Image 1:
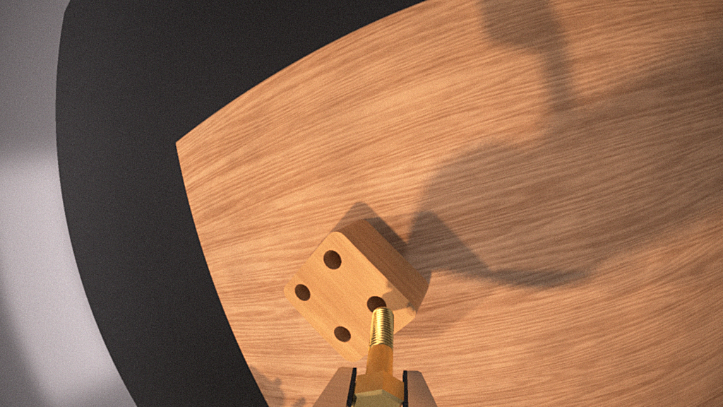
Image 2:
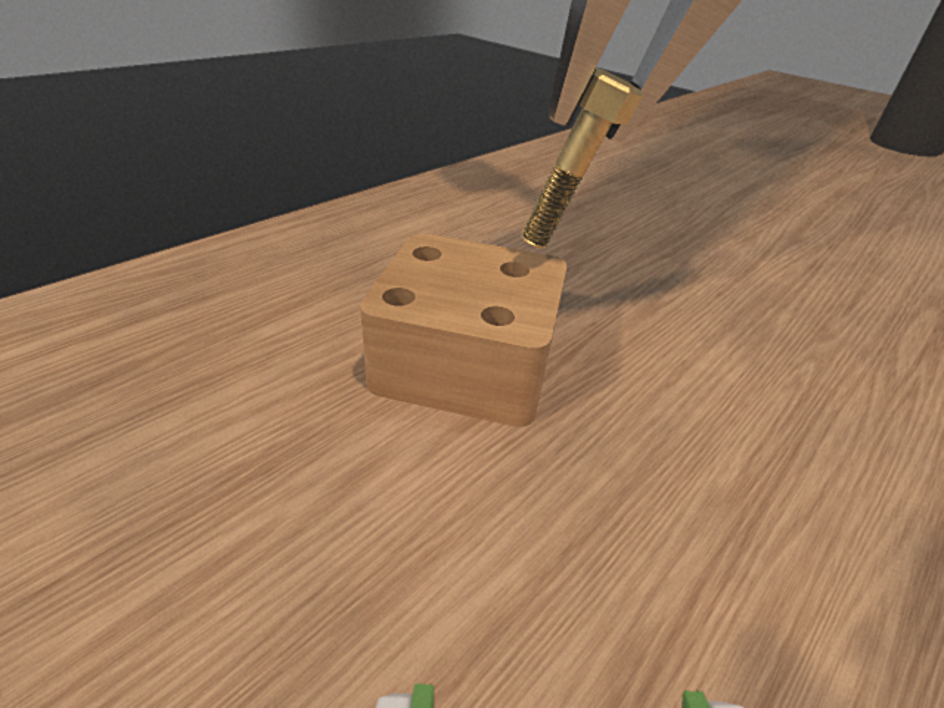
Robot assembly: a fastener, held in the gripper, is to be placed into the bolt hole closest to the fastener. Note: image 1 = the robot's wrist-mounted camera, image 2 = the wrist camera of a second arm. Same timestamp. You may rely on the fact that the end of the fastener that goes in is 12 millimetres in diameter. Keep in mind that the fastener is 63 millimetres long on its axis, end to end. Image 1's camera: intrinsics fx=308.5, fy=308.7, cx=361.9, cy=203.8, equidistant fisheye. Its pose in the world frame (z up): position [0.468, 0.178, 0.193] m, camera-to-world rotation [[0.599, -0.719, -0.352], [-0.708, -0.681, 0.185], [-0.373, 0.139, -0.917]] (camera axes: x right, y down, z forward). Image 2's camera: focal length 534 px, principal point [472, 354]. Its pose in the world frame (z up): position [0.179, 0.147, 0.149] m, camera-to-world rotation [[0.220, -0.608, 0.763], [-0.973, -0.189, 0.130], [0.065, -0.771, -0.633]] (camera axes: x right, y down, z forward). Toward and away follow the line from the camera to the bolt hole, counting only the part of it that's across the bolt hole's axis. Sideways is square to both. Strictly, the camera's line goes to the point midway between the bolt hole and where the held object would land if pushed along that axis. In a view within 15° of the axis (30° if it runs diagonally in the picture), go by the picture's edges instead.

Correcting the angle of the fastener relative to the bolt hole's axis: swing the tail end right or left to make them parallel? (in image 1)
left
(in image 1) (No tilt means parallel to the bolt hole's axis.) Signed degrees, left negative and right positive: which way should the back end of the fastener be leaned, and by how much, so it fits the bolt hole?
-17.7°
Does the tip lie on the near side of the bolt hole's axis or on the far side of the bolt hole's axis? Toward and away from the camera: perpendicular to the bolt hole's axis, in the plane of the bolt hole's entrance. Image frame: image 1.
near side
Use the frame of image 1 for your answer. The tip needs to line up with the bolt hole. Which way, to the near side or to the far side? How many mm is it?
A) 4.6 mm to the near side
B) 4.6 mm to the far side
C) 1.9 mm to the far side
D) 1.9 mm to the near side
B
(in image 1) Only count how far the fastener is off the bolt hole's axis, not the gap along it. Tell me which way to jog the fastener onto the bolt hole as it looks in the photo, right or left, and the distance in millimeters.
Left, 6.4 millimeters
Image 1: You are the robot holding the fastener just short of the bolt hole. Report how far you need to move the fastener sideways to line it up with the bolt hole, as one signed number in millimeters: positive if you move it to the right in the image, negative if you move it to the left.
-6.4 mm
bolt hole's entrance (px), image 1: [376, 305]
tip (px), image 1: [383, 315]
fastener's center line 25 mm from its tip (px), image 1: [381, 345]
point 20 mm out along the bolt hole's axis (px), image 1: [363, 321]
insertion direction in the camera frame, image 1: [0.37, -0.14, 0.92]
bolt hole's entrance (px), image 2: [514, 269]
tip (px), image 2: [533, 240]
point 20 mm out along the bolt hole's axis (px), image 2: [520, 224]
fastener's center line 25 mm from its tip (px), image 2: [562, 183]
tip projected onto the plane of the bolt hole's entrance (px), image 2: [529, 265]
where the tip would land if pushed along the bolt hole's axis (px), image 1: [389, 306]
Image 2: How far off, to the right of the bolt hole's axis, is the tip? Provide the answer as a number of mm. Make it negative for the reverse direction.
5.9
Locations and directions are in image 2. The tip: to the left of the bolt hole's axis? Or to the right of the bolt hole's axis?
right
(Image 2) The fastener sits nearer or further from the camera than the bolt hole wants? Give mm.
Further, 5.2 mm.
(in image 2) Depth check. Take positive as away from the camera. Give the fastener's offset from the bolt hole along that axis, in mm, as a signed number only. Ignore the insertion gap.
+5.2
